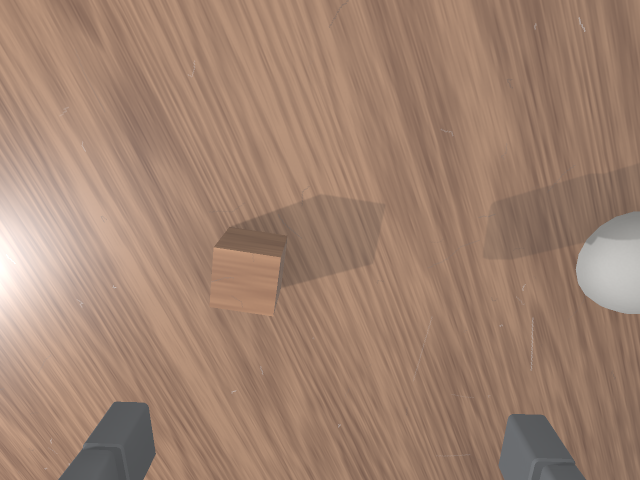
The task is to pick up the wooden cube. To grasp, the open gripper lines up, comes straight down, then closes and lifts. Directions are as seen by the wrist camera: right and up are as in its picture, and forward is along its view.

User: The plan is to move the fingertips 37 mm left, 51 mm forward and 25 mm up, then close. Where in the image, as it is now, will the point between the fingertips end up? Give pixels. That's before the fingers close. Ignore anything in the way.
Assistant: (232, 313)

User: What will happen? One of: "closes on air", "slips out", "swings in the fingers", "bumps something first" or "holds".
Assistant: slips out
